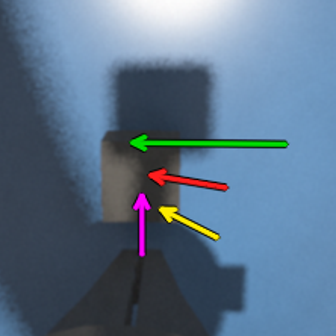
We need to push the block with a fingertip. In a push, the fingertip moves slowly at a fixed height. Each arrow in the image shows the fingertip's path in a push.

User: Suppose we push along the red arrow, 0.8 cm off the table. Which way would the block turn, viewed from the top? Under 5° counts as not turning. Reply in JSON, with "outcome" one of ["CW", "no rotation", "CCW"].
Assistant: {"outcome": "no rotation"}
